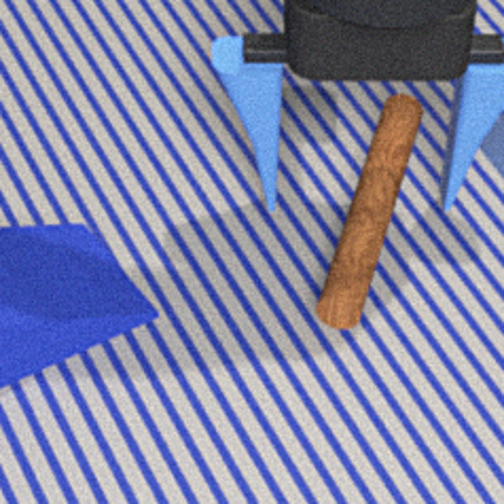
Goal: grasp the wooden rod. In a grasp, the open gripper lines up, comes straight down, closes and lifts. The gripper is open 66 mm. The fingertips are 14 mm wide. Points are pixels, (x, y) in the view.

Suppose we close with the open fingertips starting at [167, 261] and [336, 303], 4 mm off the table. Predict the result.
A finger hits the wooden rod on the way in.
